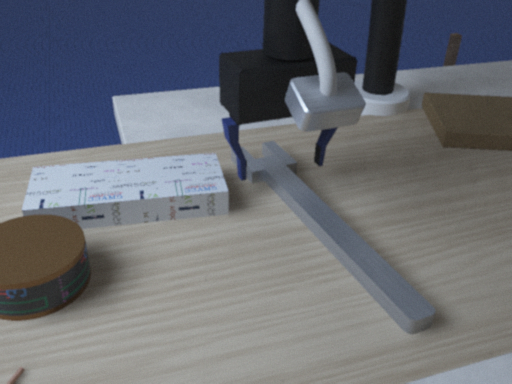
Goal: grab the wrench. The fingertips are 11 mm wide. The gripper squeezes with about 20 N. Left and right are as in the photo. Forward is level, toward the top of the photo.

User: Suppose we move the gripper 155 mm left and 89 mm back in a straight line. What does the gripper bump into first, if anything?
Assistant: The box
